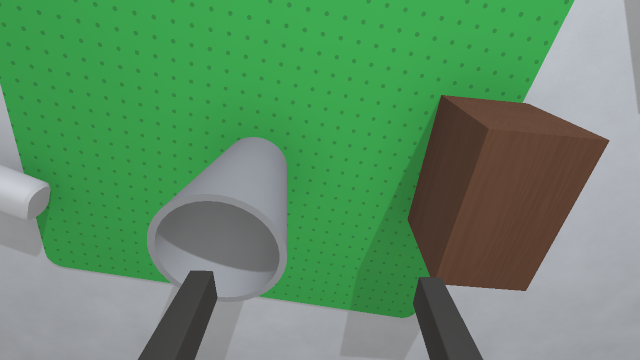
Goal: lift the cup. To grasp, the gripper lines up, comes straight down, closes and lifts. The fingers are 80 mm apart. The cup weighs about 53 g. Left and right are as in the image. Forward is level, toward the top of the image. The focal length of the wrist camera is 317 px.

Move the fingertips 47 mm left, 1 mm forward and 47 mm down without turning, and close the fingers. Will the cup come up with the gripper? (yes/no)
yes

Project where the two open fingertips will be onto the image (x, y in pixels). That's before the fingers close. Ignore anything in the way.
(153, 216) and (304, 220)

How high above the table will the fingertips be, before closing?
70 mm
